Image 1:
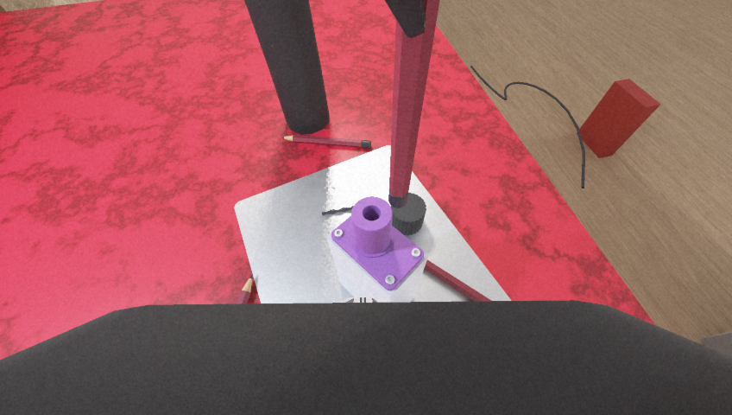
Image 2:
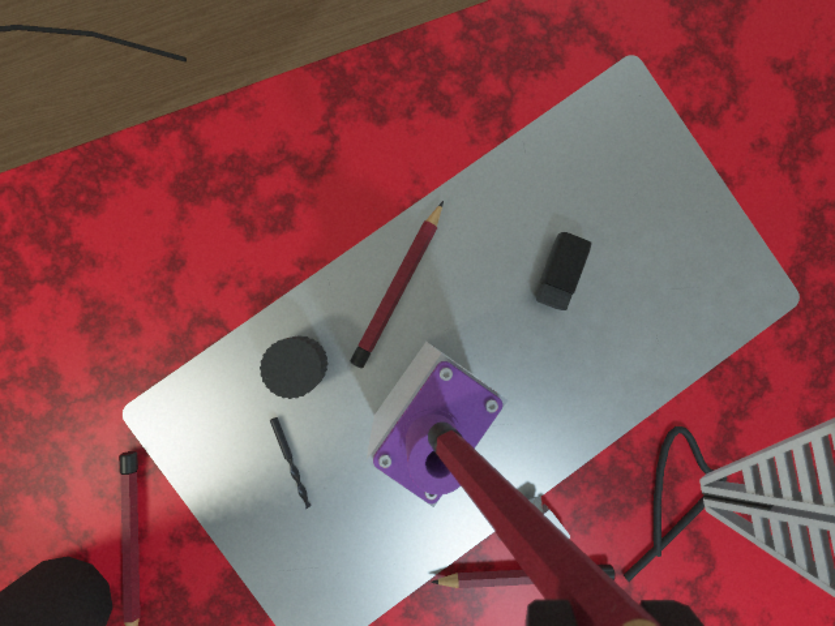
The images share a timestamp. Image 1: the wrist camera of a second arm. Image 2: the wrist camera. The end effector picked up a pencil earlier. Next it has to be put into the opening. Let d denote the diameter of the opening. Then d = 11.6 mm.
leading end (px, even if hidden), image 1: (397, 200)
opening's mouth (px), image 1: (371, 212)
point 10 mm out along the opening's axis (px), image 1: (371, 203)
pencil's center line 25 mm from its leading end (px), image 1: (400, 177)
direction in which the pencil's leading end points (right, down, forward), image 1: [0.05, 0.45, 0.89]
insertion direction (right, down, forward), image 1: [0.03, 0.56, 0.83]
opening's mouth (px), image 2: (439, 463)
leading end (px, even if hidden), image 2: (441, 435)
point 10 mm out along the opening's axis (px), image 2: (442, 472)
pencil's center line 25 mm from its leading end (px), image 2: (459, 455)
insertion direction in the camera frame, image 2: [-0.05, 0.00, 1.00]
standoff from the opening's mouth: 15.1 mm
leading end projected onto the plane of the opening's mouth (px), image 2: (437, 425)
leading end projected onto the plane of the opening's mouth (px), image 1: (396, 214)
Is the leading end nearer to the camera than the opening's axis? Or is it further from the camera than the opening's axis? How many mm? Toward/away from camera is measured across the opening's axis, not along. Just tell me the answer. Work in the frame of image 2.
nearer, 14.9 mm
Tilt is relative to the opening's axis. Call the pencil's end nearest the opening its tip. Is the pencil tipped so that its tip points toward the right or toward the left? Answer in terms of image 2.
Its tip points toward the left.
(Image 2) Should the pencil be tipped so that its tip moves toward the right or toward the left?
Its tip should move toward the right.
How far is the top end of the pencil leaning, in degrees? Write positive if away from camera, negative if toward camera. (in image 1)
-7°
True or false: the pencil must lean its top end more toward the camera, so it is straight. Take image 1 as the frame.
False
